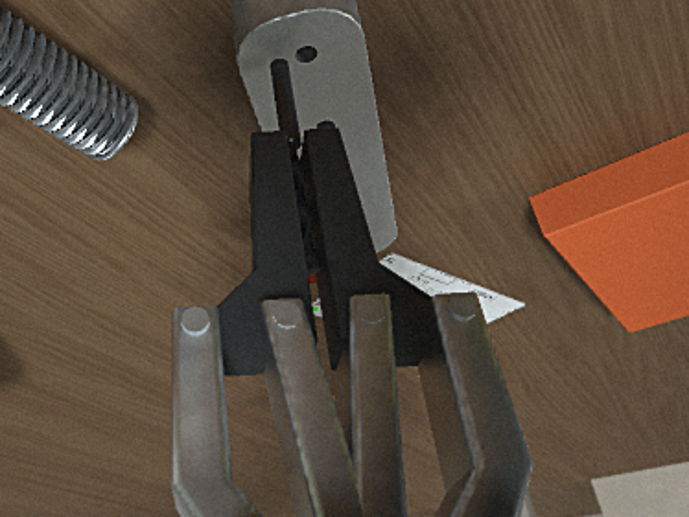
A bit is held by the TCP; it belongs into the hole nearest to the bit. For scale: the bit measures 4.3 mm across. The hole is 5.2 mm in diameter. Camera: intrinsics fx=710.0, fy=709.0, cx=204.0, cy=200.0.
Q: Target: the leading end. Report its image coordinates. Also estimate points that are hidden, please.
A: (279, 64)
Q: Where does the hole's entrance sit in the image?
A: (306, 54)
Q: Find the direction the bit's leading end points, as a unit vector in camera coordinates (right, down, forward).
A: [-0.05, -0.81, 0.58]
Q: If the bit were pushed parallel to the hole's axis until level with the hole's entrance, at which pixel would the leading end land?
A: (277, 56)
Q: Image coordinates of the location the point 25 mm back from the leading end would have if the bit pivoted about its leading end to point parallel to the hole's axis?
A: (292, 147)
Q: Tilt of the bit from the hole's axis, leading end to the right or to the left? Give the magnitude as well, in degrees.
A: 0°
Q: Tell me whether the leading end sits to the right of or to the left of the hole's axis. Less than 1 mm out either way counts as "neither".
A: left
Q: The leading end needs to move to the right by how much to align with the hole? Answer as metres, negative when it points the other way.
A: 0.0065
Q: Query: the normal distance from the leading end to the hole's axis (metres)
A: 0.0066 m
